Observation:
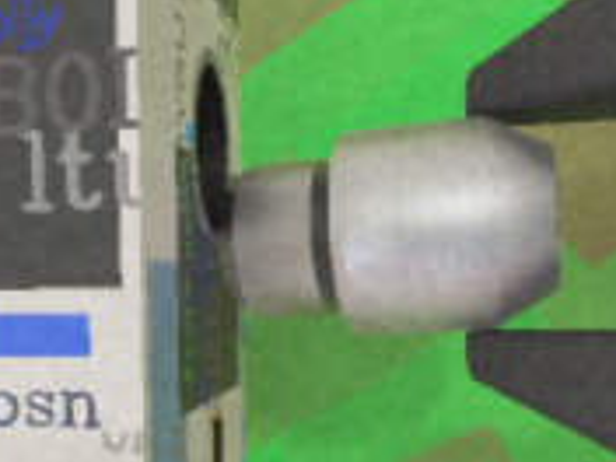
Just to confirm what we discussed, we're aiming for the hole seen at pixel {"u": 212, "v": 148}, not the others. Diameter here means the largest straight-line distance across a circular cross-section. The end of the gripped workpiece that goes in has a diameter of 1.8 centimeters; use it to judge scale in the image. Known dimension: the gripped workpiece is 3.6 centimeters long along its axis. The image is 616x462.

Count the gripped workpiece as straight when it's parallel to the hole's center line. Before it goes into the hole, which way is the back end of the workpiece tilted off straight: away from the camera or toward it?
The back end is tilted 8° toward the camera.

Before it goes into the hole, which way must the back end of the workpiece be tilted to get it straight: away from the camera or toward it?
The back end must be tilted 8° away from the camera.

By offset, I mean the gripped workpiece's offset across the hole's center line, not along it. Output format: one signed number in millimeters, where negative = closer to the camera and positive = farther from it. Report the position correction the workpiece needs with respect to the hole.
-6.4

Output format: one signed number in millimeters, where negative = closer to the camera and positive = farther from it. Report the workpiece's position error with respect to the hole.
6.4

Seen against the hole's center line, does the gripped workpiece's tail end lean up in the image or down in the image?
Up

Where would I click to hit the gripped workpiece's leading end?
[235, 245]

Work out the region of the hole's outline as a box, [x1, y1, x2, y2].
[194, 62, 228, 231]

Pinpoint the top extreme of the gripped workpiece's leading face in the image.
[230, 192]

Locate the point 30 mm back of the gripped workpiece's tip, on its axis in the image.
[500, 222]

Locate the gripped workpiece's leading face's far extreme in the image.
[251, 242]

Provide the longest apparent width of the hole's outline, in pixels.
170 px

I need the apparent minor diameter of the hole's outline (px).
33 px

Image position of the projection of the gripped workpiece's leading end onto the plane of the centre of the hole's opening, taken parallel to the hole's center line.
[226, 245]
